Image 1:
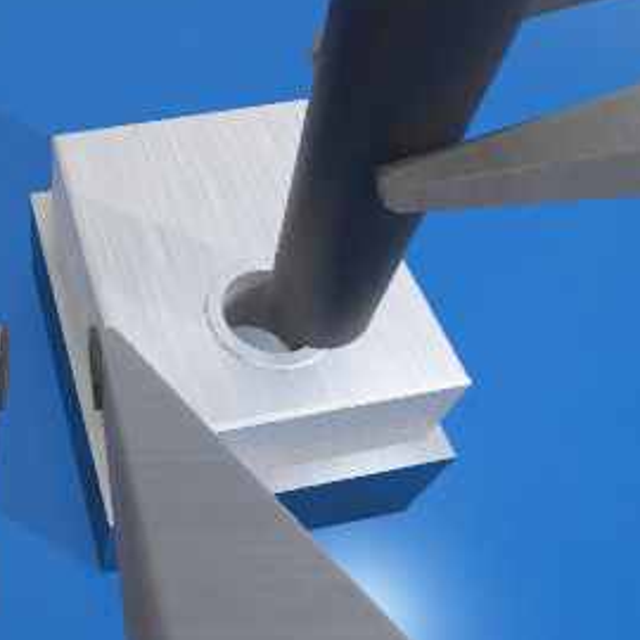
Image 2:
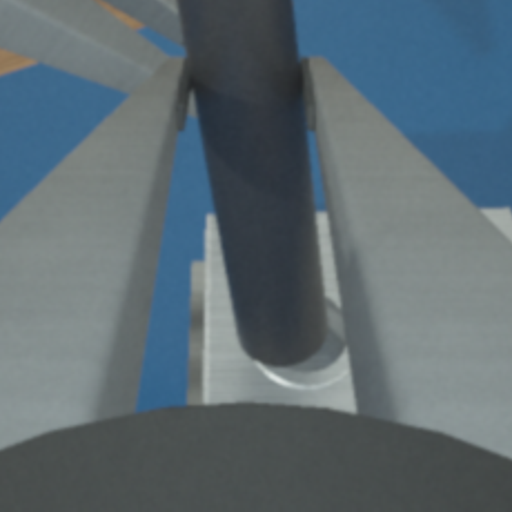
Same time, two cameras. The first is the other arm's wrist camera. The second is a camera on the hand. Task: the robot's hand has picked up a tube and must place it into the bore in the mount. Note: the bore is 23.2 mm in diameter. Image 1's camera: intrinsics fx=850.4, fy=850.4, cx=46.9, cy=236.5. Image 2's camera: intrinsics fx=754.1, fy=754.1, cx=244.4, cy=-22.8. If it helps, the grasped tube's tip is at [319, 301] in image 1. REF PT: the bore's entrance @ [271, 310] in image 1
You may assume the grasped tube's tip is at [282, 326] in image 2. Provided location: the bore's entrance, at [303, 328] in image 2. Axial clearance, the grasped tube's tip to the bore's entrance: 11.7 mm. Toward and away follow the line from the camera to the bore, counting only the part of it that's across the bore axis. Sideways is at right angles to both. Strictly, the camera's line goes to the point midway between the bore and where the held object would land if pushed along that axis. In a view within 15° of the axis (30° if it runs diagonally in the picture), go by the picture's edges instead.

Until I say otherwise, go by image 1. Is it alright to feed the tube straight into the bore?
No. Swing the tube's rear end 3° right and 11° to the far side, pivoting on its bottom. Move the tube 8.9 mm left and 0.8 mm to the far side. Then guide it straight in.
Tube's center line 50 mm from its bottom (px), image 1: [361, 181]
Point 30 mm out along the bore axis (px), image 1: [301, 233]
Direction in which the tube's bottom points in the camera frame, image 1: [0.14, 0.47, 0.87]
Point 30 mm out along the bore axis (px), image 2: [309, 255]
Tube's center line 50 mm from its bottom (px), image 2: [258, 161]
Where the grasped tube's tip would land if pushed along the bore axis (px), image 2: [280, 352]
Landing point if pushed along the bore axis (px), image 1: [307, 328]
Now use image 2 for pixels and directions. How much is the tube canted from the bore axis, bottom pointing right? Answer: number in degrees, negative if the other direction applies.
+8
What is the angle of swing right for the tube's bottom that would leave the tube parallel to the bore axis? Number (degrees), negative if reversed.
-8
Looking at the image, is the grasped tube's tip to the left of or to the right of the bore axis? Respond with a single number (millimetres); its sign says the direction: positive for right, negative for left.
-5.4
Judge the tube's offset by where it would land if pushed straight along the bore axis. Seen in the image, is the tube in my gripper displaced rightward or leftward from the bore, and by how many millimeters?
Leftward, 5.4 mm
